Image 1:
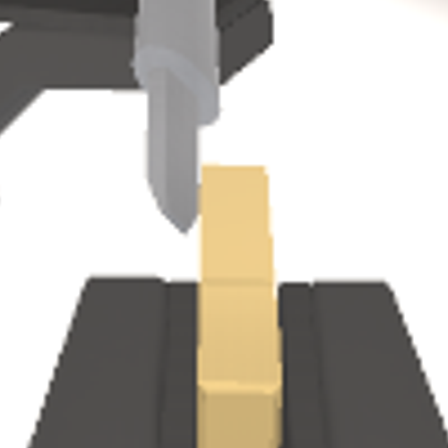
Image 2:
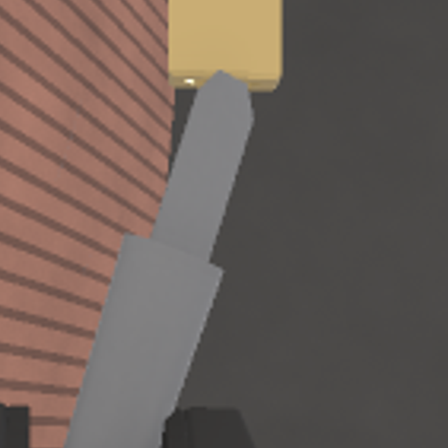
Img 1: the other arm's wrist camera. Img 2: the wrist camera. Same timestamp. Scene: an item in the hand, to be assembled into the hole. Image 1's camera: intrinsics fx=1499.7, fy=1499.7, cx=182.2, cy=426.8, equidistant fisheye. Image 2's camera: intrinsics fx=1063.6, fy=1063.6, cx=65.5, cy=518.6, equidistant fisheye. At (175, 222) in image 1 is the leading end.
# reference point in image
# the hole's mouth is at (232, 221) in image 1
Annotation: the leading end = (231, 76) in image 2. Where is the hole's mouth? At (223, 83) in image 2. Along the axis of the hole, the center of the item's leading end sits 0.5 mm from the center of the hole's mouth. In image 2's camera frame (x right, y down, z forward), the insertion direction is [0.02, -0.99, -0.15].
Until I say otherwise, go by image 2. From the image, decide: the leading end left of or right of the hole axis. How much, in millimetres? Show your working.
Leading end at (231, 76), hole at (223, 83)
Gap along the axis ≈ 0.5 mm
Pushed straight in, it lands at (231, 70)
Its miss has a component of 7.4 px right
Scale that way ≈ 13.41 px/mm
Offset = 7.4 / 13.41 = 0.6 mm
So: right, 0.6 mm
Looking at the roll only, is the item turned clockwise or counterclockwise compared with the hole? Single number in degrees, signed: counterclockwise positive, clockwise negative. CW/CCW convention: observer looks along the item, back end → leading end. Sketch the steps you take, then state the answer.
Across its leading end, its midline runs from (217, 69) to (244, 84)
Matched to the hole, that would run from (213, 71) to (248, 82)
So it's rolled about 36° clockwise
So: -36
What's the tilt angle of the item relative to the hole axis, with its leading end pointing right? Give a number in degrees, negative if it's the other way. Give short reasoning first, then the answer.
Leading end at (231, 76)
20 mm back along its center line: (149, 333)
If it were straight, that would be at (226, 347)
The difference has a component of 77.9 px left
At about 13.93 px/mm, that's 77.9 / 13.93 = 5.6 mm
Its back end leans asin(5.6 / 20) = 16° that way, so its leading end points right
So: 16
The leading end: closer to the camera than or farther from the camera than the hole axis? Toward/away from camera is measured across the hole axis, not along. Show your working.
Image 2: leading end at (231, 76), hole at (223, 83)
Image 1: leading end at (175, 222), hole at (232, 221)
Let g be the gap along the axis, d the offset away from image 2's camera, and s the offset to the right in image 2
s ≈ 0.6 mm
In image 2 it looks -0.5 mm out along the axis: 0.96 g + 0.26 d = -0.5
In image 1 it looks -3.7 mm across the axis (right is positive): 1.0 d - 0.09 s = -3.7
Solving: g = 0.5 mm, d = -3.6 mm
So: closer
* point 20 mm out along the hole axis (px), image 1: (228, 99)
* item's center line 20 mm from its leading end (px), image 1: (178, 35)
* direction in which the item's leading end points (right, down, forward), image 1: [-0.01, 0.79, -0.62]
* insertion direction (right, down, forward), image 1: [-0.02, 0.58, -0.81]
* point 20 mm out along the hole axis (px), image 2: (219, 341)
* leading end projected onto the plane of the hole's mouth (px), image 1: (175, 225)
